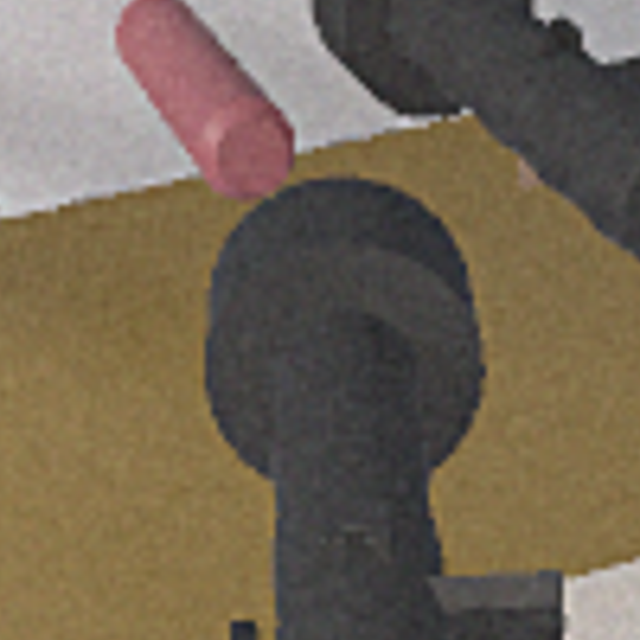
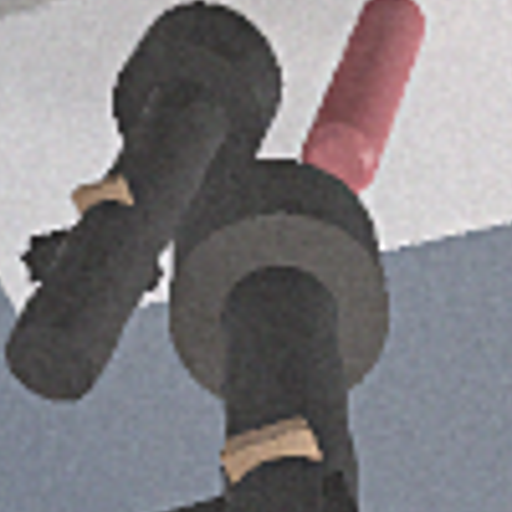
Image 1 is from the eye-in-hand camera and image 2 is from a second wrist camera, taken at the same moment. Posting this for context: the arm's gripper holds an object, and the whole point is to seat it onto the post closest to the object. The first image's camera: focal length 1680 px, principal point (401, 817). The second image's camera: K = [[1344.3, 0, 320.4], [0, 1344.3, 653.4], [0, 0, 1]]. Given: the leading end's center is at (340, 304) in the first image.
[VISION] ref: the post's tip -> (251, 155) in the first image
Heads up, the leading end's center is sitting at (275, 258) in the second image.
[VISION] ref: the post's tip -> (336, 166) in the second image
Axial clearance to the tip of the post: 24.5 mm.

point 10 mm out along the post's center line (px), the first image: (283, 195)
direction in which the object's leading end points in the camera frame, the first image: [-0.06, -0.68, 0.73]
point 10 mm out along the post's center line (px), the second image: (318, 213)
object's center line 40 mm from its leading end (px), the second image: (291, 497)
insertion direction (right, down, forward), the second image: [0.21, -0.74, 0.64]
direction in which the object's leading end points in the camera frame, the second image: [-0.06, -0.68, 0.73]
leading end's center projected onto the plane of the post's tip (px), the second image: (325, 137)
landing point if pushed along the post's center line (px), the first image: (257, 194)
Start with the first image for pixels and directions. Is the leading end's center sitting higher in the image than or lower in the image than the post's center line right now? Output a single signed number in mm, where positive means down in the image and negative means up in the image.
3.5
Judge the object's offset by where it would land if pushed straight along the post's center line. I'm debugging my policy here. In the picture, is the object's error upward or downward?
Downward
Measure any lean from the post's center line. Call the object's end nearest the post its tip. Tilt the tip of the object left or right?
Left
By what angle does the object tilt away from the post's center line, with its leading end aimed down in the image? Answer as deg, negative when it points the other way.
-2
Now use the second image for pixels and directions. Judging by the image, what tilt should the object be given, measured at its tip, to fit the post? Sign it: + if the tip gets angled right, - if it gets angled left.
12°
